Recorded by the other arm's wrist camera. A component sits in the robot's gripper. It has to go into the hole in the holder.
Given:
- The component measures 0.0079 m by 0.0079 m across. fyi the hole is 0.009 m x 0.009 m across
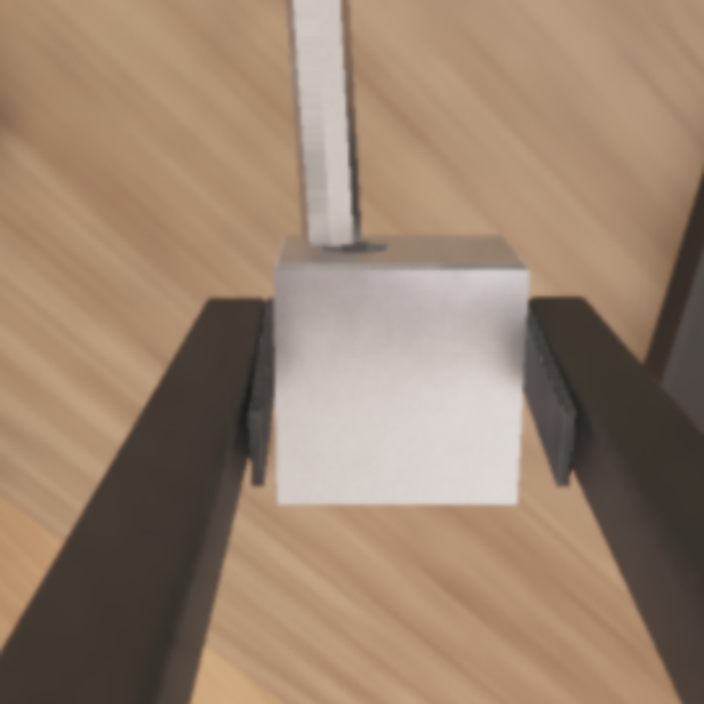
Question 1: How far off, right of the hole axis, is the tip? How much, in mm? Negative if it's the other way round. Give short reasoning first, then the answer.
Tip at [332, 239], hole at [355, 246]
Gap along the axis ≈ 1.3 mm
Pushed straight in, it lands at [332, 247]
Its miss has a component of 23.6 px left
Scale that way ≈ 6.97 px/mm
Offset = 23.6 / 6.97 = 3.4 mm
So: -3.4

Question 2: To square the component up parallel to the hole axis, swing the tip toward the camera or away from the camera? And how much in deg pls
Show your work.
If it were straight, the component would be seen about 78° from end-on
It's seen about 77° from end-on
Its rear end leans 78 - 77 = 1° toward the camera, so its tip points away from the camera
So: toward, 1°

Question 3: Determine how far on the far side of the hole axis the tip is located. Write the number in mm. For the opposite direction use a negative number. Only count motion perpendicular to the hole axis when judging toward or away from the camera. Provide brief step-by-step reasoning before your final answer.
Tip at [332, 239], hole at [355, 246]
Gap along the axis ≈ 1.3 mm
Pushed straight in, it lands at [332, 247]
Its miss has a component of 1.3 px toward the camera
Scale that way ≈ 1.45 px/mm
Offset = 1.3 / 1.45 = 0.9 mm
So: -0.9

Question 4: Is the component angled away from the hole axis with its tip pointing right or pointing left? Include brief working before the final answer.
Tip at [332, 239]
30 mm back along its center line: [318, 19]
If it were straight, that would be at [331, 19]
The difference has a component of 12.7 px left
At about 7.46 px/mm, that's 12.7 / 7.46 = 1.7 mm
Its rear end leans asin(1.7 / 30) = 3° that way, so its tip points right
So: right

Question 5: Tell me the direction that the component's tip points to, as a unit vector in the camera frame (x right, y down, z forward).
[0.06, 0.94, 0.33]

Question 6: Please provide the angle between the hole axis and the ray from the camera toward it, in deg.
78°

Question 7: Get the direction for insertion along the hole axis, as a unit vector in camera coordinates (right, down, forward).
[0.00, 0.95, 0.30]
